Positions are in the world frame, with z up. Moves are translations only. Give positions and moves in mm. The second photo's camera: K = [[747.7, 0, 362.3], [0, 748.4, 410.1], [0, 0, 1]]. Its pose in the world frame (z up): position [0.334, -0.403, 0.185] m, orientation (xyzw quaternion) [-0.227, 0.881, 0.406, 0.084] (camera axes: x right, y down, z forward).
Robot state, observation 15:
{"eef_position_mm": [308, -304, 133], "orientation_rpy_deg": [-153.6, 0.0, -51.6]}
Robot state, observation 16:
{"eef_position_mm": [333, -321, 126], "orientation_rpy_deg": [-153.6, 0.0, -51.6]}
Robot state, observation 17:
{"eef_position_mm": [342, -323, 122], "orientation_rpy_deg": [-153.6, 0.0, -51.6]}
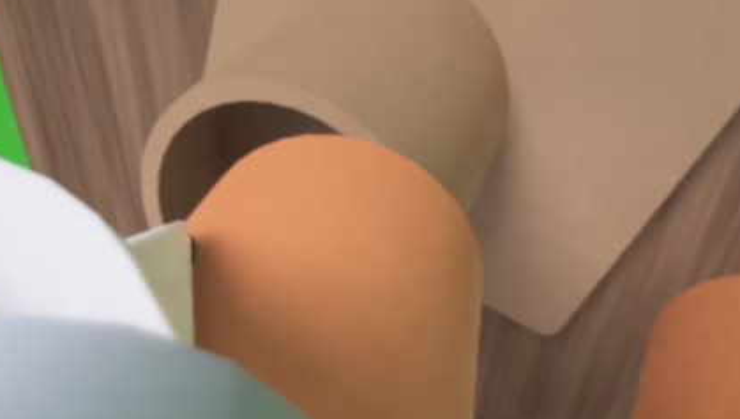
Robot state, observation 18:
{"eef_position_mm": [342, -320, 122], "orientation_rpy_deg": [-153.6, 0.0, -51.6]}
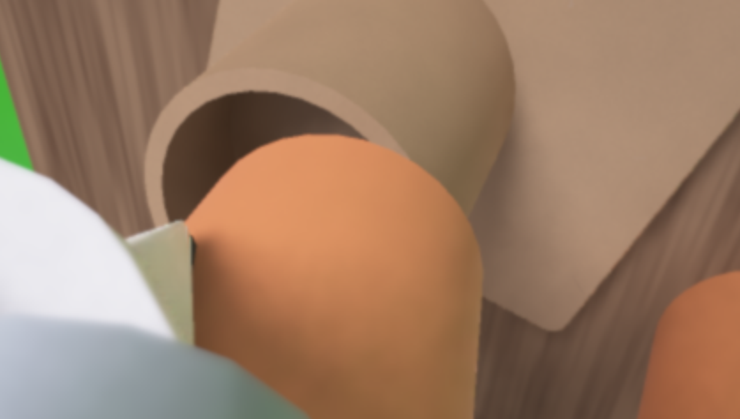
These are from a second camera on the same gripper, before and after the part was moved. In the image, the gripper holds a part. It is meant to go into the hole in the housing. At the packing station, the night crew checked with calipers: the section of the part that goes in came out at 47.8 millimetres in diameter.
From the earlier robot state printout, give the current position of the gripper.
[342, -320, 122]

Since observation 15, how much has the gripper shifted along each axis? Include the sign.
[34, -16, -11]

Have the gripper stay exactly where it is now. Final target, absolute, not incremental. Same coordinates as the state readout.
[342, -320, 122]

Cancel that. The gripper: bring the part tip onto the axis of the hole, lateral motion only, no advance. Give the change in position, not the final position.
[14, 9, 0]
